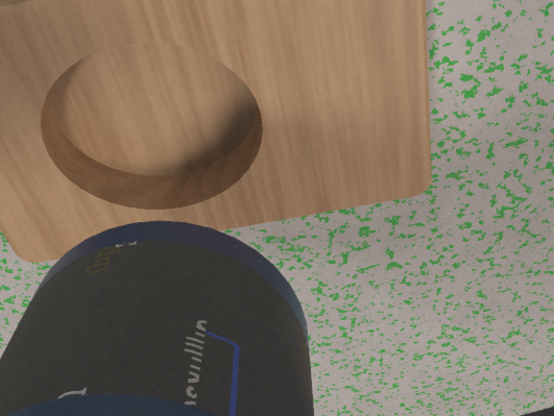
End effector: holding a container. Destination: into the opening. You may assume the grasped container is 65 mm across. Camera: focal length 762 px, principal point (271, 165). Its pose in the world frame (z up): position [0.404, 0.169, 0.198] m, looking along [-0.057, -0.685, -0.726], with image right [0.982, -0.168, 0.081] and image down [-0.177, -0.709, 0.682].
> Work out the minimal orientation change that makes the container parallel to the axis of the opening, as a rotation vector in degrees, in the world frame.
[21, 1, 0]

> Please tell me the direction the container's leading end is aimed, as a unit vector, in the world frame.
[0.02, -0.35, -0.94]

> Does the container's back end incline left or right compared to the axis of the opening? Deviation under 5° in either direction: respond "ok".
Left

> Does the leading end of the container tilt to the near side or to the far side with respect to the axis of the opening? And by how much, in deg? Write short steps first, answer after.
If it were straight, the container would be seen about 56° from end-on
It's seen about 37° from end-on
Its back end leans 56 - 37 = 19° to the near side, so its leading end points to the far side
Answer: Far side, 19°

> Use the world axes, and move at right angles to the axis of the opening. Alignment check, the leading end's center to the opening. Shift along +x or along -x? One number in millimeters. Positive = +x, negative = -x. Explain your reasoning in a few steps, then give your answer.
Move right ≈ -6.0 mm, along [0.96, -0.29, 0.00]
Move to the far side ≈ 1.5 mm, along [-0.29, -0.96, 0.00]
x: -6.0 × 0.96 + 1.5 × -0.29 = -6.2 mm
Answer: -6.2

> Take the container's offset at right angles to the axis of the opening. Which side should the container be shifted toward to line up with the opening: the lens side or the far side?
the far side

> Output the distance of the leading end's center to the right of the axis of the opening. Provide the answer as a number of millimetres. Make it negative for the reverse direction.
6.0

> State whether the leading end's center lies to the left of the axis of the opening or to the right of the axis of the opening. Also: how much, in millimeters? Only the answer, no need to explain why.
Right, 6.0 mm
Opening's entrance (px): (153, 134)
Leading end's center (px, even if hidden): (169, 340)
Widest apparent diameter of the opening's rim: 222 px
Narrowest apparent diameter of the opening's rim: 166 px
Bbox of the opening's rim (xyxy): [40, 42, 262, 209]
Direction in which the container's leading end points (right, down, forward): [0.00, -0.39, 0.92]
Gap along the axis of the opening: 75.5 mm
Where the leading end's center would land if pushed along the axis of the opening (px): (173, 131)
